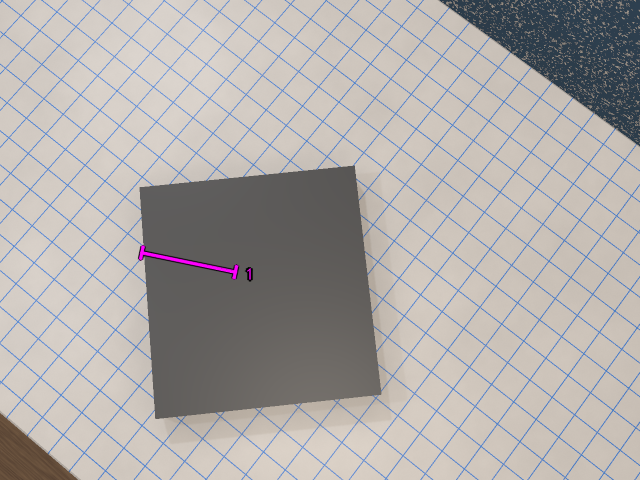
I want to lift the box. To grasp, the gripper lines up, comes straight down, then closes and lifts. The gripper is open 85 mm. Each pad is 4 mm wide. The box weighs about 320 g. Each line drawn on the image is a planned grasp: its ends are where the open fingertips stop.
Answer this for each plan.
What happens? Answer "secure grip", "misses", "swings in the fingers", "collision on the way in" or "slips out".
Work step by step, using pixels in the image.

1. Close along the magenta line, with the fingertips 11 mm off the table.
Open fingertips: (141, 252) and (235, 272)
Way in: a finger hits the box at (233, 266).
Answer: collision on the way in
